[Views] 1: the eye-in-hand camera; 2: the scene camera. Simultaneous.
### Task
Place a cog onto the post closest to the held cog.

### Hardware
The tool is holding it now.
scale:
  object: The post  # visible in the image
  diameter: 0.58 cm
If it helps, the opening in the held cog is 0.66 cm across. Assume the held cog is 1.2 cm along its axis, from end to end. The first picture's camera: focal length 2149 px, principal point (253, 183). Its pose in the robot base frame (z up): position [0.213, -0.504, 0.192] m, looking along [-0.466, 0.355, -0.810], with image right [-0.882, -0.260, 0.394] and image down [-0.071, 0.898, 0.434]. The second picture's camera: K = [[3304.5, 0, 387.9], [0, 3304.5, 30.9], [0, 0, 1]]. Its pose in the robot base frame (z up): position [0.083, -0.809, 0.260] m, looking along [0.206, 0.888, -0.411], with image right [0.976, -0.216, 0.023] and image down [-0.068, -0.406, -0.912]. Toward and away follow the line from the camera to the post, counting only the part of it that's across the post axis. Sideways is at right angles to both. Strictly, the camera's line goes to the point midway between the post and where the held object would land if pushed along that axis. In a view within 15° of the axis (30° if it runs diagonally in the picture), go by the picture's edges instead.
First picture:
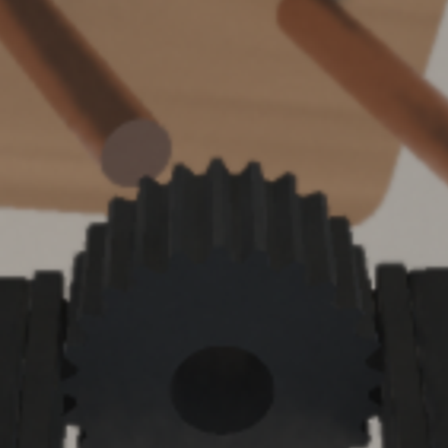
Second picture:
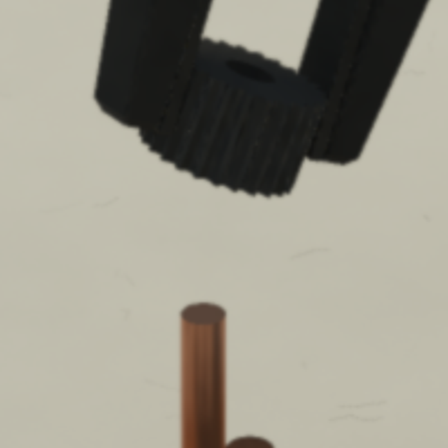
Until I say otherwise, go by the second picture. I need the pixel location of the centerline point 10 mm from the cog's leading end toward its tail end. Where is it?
(243, 88)

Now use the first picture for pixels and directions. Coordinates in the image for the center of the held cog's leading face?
(220, 293)

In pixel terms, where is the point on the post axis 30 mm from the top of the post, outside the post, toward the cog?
(297, 348)

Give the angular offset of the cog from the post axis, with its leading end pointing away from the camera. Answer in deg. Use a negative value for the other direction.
+13

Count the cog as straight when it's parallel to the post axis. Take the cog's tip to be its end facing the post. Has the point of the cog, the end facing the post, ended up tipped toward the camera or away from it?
Away from it

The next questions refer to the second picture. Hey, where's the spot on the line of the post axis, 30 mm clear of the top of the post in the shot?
(203, 100)

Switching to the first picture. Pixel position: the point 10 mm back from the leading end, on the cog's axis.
(221, 370)

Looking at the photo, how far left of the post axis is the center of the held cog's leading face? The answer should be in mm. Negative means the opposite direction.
+1.7

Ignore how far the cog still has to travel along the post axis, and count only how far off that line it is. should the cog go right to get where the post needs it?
yes

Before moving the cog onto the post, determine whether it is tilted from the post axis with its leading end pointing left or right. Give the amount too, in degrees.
Right, 17°

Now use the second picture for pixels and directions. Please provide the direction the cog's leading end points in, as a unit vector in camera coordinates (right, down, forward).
[-0.36, 0.90, 0.24]

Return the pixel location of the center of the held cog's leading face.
(215, 160)

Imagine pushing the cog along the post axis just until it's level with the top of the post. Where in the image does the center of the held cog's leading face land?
(215, 309)

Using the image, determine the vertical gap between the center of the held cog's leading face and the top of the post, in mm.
21.2 mm

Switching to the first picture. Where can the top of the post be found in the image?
(136, 153)

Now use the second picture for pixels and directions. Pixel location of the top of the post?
(203, 313)

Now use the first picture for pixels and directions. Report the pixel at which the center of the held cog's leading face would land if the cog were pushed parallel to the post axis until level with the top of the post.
(113, 161)
